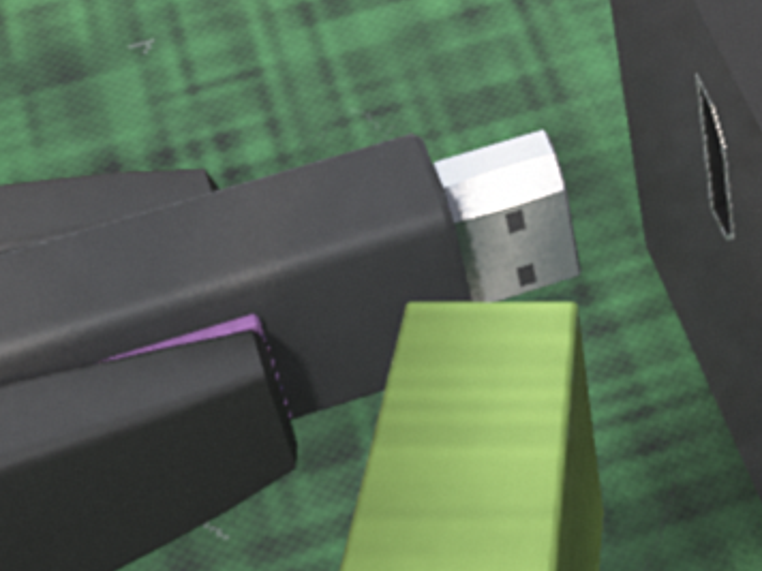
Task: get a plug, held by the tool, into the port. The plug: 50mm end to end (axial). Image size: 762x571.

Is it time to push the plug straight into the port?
Yes. It's lined up and straight, so guide it straight in.

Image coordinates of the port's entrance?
[716, 168]

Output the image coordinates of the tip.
[566, 212]

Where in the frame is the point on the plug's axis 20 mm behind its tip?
[312, 289]

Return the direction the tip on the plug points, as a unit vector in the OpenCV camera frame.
[0.93, -0.29, 0.21]

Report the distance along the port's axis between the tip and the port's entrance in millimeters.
12 mm

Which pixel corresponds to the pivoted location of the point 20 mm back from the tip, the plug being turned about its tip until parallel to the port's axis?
[312, 289]

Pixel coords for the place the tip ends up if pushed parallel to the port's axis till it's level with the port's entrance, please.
[716, 166]

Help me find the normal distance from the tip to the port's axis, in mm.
0
